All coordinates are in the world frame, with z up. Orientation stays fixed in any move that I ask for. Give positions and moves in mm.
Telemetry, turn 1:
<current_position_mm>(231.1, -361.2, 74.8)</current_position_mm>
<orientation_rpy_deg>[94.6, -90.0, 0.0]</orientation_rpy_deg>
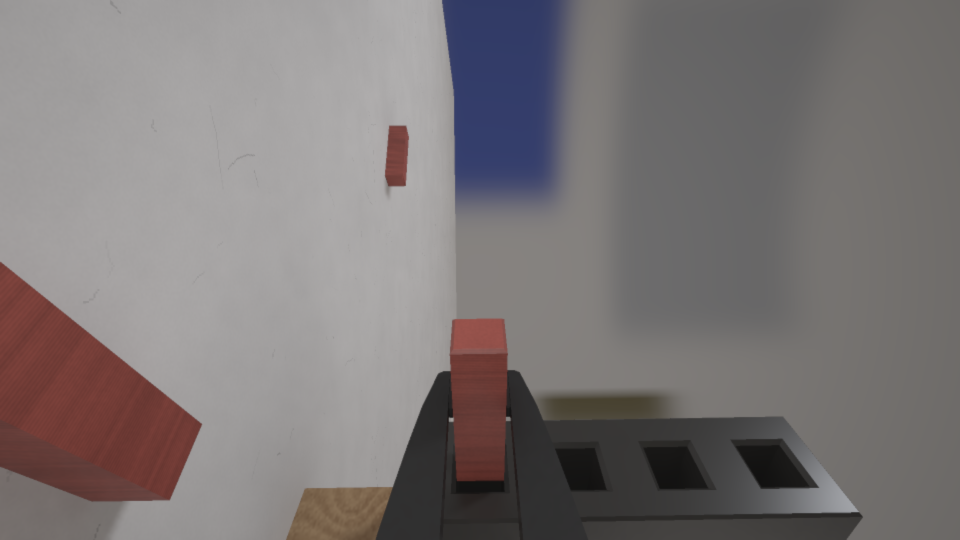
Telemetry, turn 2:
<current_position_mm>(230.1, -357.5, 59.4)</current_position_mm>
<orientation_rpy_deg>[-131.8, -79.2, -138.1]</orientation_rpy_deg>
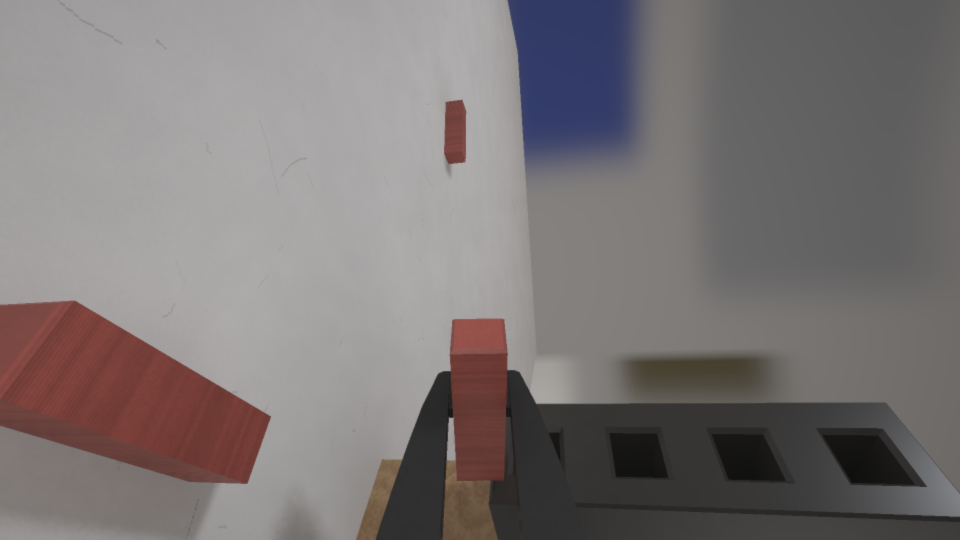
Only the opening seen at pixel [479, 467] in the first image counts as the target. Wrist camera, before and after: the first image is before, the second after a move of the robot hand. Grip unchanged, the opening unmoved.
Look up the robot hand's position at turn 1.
(231.1, -361.2, 74.8)
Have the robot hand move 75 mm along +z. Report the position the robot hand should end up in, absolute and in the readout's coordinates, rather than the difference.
(230.1, -357.5, 134.4)
